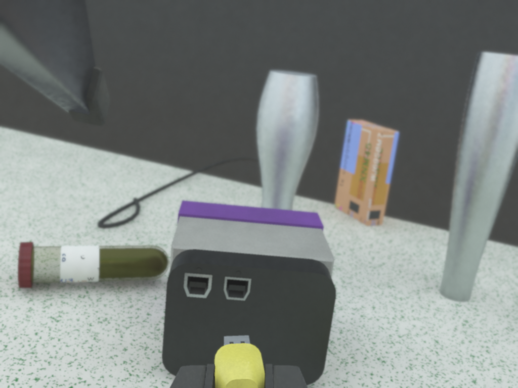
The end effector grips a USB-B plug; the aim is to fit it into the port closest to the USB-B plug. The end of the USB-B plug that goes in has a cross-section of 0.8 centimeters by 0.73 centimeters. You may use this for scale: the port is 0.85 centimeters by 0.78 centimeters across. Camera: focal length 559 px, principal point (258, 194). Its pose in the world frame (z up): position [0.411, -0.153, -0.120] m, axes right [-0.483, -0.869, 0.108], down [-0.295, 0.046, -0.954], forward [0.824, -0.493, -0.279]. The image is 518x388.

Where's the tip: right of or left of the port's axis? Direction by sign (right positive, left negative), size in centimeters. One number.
-0.03

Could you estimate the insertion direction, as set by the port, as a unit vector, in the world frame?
[0.89, -0.45, 0.00]

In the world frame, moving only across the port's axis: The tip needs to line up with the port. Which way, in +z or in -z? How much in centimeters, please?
0.21 cm +z

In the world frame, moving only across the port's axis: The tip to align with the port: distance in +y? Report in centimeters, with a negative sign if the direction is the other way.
0.00

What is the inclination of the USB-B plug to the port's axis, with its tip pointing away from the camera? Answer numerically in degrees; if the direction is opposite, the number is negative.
8.2

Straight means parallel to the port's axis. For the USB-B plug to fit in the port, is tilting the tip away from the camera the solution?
No

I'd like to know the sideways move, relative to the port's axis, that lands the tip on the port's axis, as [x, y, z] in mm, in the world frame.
[0.0, 0.0, 2.1]

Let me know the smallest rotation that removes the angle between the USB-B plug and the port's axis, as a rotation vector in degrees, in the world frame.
[-4, -8, -2]

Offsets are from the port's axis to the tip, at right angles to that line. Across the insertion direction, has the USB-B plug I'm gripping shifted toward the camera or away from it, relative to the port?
It has shifted away from the camera.

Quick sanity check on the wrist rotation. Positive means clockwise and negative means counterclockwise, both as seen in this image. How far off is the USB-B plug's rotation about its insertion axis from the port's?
-6.2°

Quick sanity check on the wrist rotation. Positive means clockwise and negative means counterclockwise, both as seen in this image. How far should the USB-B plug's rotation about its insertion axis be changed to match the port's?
6.2°

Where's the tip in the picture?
(236, 346)

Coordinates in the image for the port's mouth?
(237, 288)

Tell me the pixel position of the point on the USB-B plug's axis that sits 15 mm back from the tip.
(238, 366)

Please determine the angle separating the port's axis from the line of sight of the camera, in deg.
26.2

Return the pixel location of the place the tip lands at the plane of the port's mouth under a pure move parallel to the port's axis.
(236, 293)
